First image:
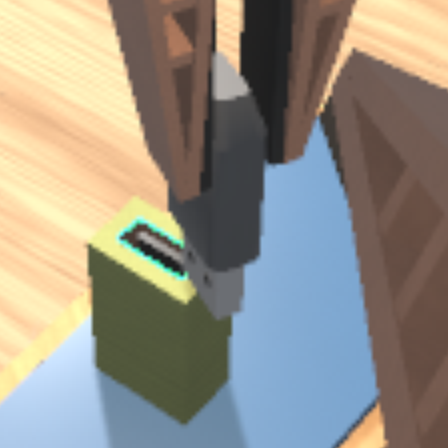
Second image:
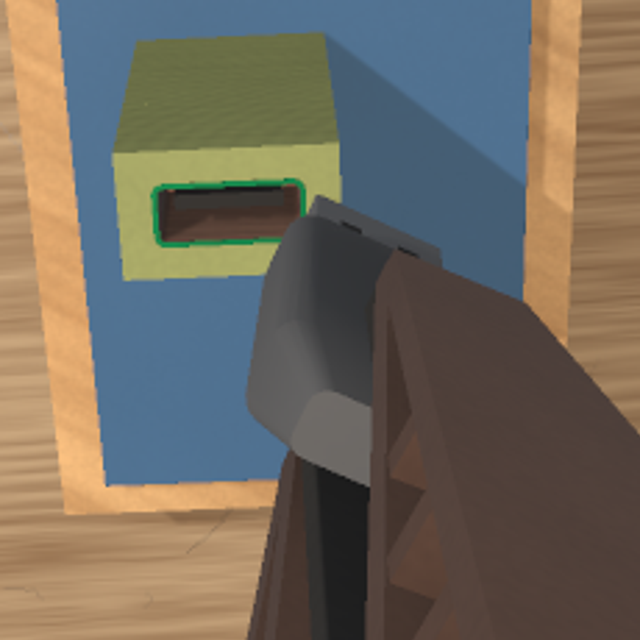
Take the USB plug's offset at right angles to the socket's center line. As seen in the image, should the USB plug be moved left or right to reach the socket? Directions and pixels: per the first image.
Left

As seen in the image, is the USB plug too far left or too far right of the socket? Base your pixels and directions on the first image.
Too far right

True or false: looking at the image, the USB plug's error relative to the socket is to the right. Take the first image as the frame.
True

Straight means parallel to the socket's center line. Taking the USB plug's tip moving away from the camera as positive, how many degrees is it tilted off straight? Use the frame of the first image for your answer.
-6°

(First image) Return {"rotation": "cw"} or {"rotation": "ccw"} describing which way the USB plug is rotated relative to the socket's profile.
{"rotation": "cw"}

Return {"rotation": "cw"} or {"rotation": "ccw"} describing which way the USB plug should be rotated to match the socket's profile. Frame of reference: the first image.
{"rotation": "ccw"}

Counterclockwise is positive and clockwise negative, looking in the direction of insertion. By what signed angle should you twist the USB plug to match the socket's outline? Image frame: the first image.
+27°

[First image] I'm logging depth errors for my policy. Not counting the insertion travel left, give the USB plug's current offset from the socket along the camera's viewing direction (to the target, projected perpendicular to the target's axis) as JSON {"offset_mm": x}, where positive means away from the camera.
{"offset_mm": -9}
